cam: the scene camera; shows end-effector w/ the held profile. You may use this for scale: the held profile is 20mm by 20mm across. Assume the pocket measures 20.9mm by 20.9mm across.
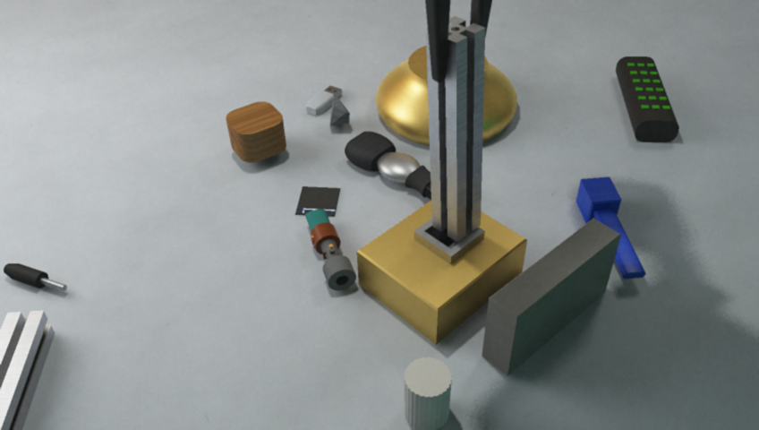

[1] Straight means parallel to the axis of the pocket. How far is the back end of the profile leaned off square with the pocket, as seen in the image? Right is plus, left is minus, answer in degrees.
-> -3°
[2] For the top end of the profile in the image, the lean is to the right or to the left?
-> left
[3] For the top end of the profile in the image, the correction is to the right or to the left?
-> right
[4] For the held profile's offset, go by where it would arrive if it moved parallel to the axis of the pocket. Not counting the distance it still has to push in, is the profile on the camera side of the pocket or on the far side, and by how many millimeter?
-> On the far side, 4 mm.
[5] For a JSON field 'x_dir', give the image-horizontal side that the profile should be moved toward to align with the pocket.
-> left
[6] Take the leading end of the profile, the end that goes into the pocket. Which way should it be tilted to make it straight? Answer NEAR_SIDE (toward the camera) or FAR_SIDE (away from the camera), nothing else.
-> FAR_SIDE
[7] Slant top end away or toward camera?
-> toward
